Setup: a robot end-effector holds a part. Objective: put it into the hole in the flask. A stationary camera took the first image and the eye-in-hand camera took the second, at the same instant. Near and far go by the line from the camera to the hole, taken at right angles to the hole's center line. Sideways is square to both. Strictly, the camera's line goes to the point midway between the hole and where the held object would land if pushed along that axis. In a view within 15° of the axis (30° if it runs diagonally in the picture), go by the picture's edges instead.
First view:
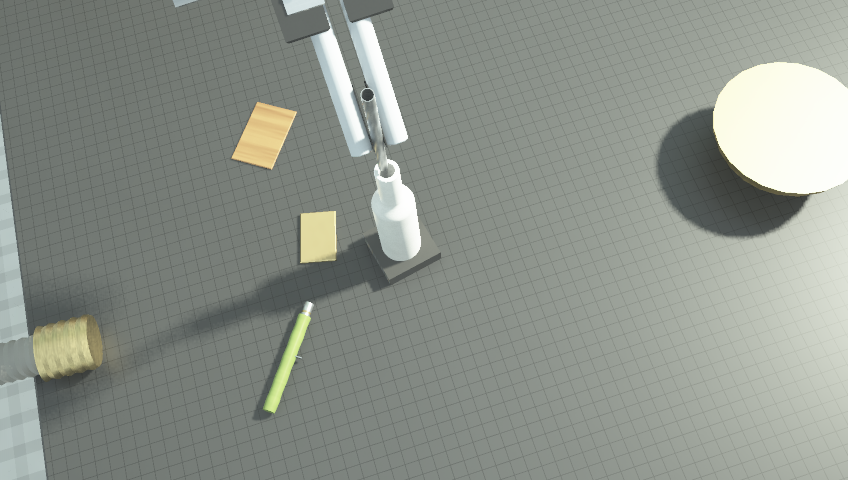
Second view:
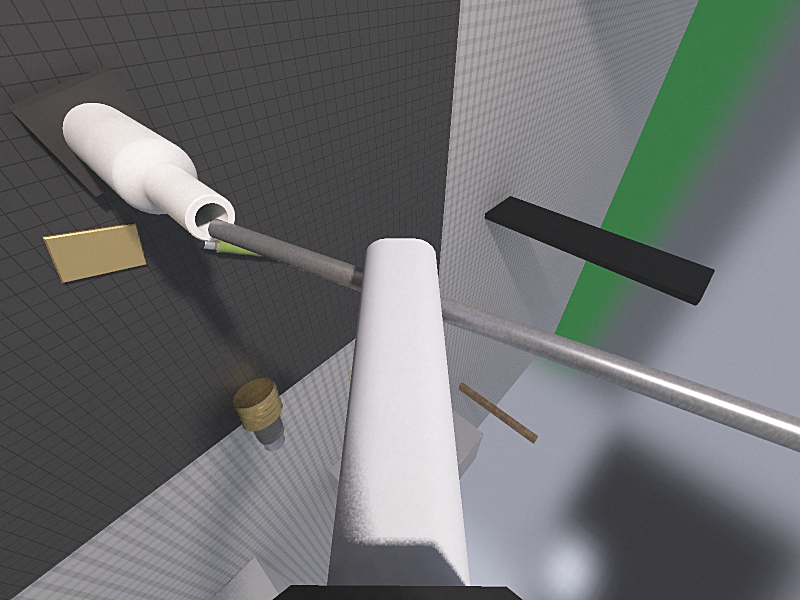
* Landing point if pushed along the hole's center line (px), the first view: (383, 169)
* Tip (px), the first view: (383, 166)
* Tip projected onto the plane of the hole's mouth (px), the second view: (210, 223)

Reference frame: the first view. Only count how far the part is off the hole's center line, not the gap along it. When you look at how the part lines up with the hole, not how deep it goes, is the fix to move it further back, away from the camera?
No

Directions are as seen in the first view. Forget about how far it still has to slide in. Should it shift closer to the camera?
Yes
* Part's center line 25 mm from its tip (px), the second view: (287, 253)
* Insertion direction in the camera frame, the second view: [-0.73, -0.47, 0.50]

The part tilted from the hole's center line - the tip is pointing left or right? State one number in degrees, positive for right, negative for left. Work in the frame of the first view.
0
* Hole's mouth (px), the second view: (212, 218)
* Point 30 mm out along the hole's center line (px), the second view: (269, 262)
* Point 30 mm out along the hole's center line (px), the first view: (380, 142)

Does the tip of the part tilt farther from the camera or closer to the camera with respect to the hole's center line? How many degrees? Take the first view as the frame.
17° farther

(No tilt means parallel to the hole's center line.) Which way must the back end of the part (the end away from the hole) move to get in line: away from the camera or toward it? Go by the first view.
Away from the camera
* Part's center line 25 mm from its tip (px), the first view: (380, 156)

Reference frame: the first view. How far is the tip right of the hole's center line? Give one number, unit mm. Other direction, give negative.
-1

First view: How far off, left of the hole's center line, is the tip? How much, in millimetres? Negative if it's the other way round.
+1
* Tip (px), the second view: (216, 228)
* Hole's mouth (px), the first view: (386, 170)

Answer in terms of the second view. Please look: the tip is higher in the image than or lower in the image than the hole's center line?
Lower

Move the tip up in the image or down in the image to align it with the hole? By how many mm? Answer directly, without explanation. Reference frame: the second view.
1 mm up
